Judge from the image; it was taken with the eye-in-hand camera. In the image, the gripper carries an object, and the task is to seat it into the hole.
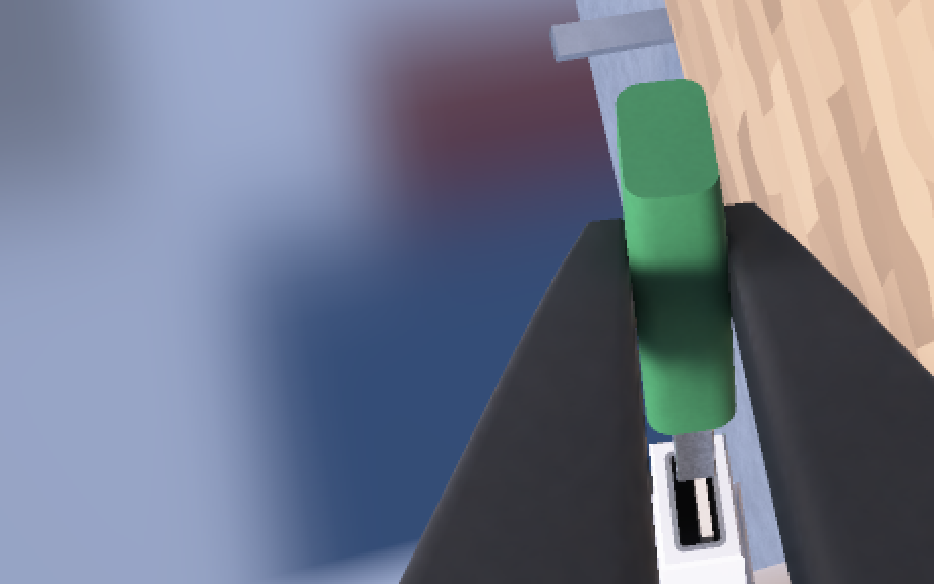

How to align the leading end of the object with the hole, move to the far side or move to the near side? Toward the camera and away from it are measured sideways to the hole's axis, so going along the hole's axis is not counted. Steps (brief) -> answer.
Tip at (691, 435), hole at (695, 497)
Gap along the axis ≈ 10.2 mm
Pushed straight in, it lands at (695, 486)
Its miss has a component of 10.8 px to the far side
Scale that way ≈ 7.42 px/mm
Offset = 10.8 / 7.42 = 1.5 mm
=> Near side
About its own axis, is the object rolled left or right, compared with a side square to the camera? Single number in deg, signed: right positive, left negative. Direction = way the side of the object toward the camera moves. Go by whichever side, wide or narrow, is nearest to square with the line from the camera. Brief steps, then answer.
Across its tip, its midline runs from (672, 438) to (710, 433)
Square to the camera, that would run from (672, 437) to (711, 433)
So it's rolled about 2° right
=> +2
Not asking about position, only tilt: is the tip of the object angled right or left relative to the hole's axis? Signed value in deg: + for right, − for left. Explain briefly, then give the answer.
Tip at (691, 435)
30 mm back along its center line: (676, 257)
If it were straight, that would be at (676, 260)
The difference has a component of 0.4 px left
At about 9.73 px/mm, that's 0.4 / 9.73 = 0.0 mm
Its back end leans asin(0.0 / 30) = 0° that way
=> 0
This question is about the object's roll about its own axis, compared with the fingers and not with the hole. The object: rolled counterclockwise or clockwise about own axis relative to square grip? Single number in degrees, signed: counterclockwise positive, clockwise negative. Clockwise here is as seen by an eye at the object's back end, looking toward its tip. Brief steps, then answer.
Across its tip, its midline runs from (672, 438) to (710, 433)
Square in the fingers, that would run from (672, 438) to (710, 433)
So it's rolled about 0°
=> 0
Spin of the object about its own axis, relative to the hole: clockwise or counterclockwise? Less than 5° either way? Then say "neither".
neither
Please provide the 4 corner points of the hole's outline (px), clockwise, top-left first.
(670, 455), (708, 450), (721, 541), (680, 547)
